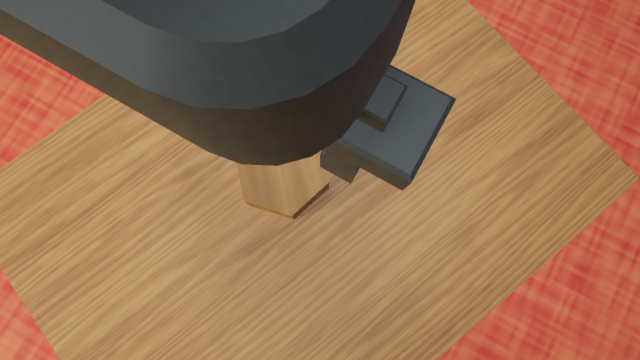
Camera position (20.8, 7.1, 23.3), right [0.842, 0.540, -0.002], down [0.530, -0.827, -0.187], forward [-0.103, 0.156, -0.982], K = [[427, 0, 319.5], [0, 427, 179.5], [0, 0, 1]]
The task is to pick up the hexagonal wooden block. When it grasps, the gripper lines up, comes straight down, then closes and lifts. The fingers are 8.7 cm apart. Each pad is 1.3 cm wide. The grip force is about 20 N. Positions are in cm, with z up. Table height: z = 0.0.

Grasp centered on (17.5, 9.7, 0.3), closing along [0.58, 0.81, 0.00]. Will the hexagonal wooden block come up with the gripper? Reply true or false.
true

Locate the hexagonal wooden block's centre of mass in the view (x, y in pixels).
(283, 171)
